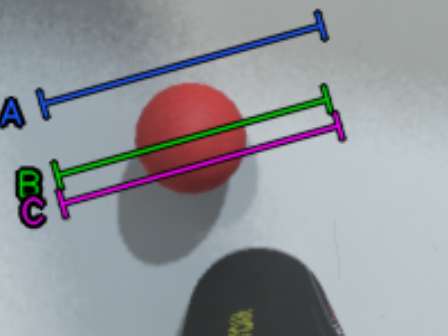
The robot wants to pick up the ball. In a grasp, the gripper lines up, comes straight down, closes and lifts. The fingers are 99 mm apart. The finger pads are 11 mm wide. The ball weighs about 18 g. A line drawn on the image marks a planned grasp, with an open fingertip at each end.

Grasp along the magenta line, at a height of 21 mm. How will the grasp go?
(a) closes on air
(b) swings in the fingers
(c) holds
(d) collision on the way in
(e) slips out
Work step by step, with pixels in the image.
Open fingertips: (62, 203) and (338, 125)
Way in: clear.
The fingers overlap it by 16 mm from their tips.
Width at the pads: 36 mm
Once gripped, the pads press on it about 15° from head-on.
Weight: about 18 g
Center of mass: (191, 138), 9 mm horizontally from the middle of where it's gripped
The pads can hold that.
Answer: c
